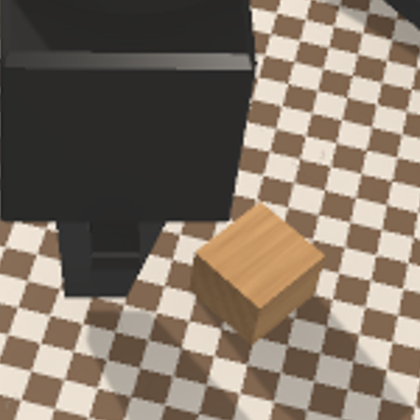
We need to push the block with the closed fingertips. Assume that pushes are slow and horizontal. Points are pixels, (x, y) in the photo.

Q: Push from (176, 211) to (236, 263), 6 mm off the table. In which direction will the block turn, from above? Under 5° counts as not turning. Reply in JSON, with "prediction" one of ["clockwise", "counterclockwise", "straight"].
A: {"prediction": "straight"}
